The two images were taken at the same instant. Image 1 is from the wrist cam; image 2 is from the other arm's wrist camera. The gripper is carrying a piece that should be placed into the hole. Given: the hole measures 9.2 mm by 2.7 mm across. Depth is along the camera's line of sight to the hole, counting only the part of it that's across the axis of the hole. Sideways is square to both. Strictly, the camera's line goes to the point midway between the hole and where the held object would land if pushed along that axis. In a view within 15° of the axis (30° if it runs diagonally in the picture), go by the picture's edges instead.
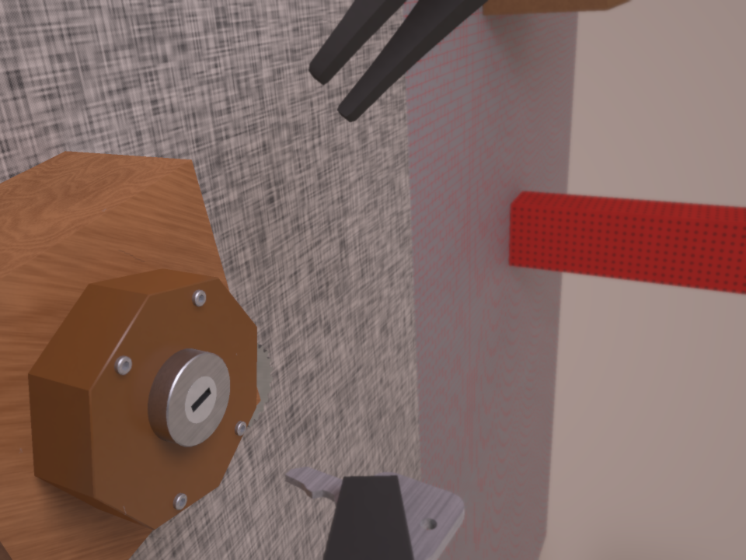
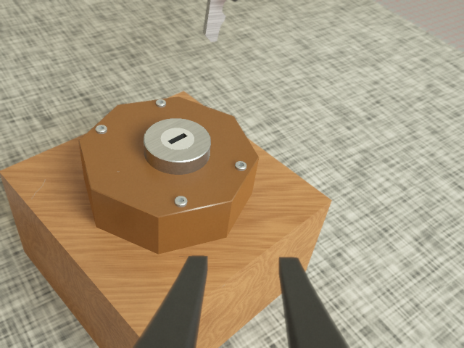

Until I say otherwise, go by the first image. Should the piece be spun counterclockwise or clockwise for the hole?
Counterclockwise
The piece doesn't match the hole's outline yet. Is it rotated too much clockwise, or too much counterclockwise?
It's rotated too much clockwise.
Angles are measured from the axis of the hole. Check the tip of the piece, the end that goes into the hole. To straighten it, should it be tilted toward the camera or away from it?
Toward the camera
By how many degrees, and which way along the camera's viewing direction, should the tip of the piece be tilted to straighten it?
3° toward the camera
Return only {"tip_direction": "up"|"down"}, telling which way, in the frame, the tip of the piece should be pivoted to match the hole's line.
{"tip_direction": "down"}
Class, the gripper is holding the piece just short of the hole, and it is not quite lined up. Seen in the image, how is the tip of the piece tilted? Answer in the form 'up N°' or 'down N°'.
up 3°
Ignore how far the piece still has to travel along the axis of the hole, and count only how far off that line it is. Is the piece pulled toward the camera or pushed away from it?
pulled
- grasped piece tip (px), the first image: (288, 475)
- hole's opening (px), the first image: (201, 399)
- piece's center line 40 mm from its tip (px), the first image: (422, 527)
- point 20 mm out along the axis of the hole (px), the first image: (254, 413)
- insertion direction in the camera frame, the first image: [-0.90, -0.13, 0.42]
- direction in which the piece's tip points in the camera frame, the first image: [-0.86, -0.16, 0.49]
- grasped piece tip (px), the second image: (212, 40)
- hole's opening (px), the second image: (177, 138)
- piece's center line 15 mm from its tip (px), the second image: (218, 3)
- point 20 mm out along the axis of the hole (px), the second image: (179, 101)
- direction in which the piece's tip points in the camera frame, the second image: [-0.17, 0.74, 0.65]
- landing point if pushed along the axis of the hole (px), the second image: (205, 123)
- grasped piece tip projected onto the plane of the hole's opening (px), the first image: (166, 438)
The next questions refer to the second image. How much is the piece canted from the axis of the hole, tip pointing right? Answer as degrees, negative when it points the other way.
-4
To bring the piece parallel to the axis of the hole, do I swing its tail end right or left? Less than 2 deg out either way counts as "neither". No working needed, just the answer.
left
